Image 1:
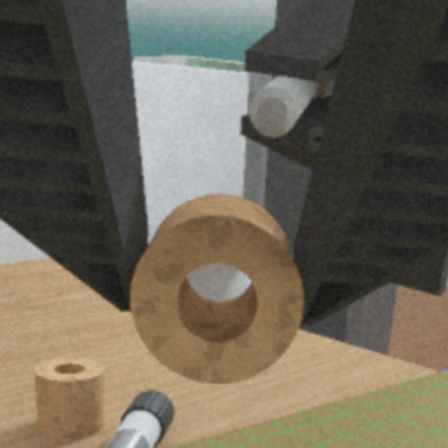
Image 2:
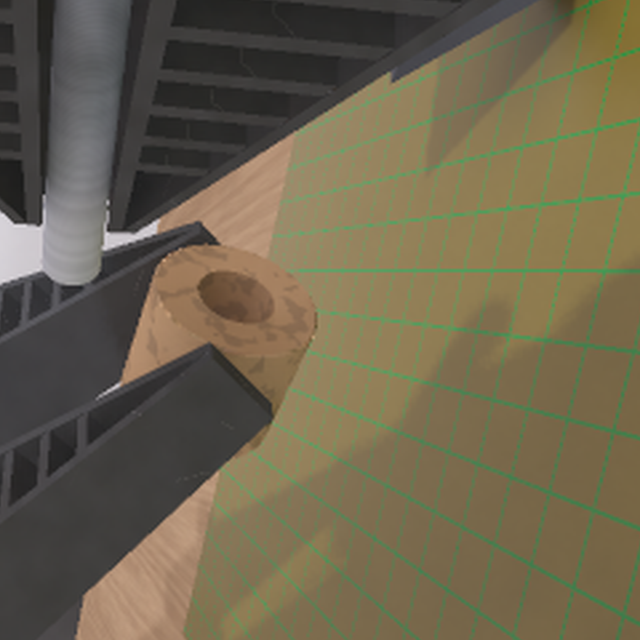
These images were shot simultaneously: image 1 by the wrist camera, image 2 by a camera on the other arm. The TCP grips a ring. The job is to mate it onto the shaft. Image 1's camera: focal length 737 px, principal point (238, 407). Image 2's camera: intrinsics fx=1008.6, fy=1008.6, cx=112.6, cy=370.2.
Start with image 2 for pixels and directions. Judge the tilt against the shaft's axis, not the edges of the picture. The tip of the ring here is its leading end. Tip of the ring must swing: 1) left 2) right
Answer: 1
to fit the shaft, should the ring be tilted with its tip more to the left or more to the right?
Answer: left
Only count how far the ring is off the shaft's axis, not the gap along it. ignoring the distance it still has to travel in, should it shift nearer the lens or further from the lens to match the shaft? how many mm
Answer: nearer the lens, 8 mm
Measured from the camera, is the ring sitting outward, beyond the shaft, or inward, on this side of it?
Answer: Outward
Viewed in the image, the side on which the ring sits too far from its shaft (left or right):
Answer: Right
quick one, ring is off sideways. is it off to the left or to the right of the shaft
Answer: to the right
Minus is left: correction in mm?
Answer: -21 mm
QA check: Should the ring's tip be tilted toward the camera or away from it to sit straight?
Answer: The tip should be tilted 11° toward the camera.
